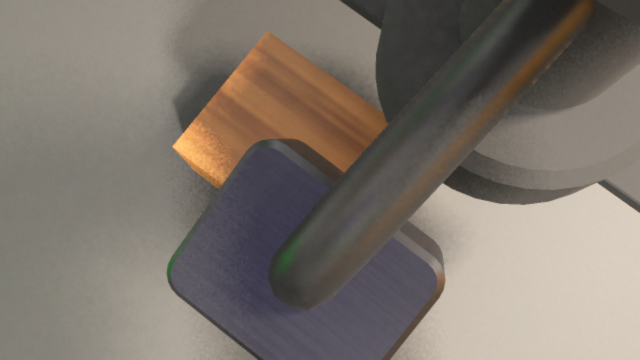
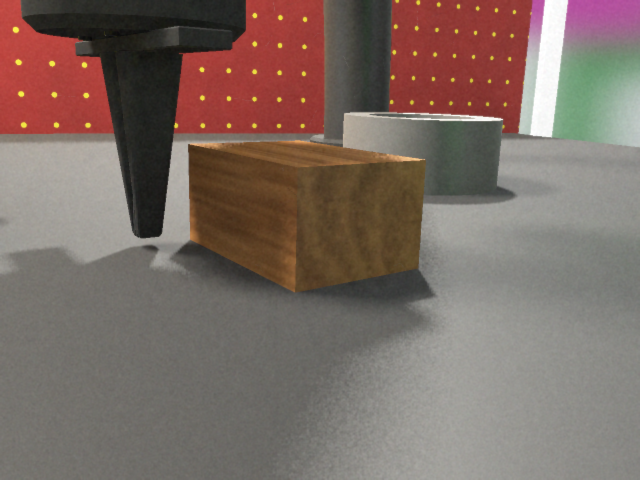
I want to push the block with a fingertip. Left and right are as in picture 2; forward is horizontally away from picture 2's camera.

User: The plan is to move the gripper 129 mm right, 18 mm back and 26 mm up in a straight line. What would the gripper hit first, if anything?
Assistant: The block
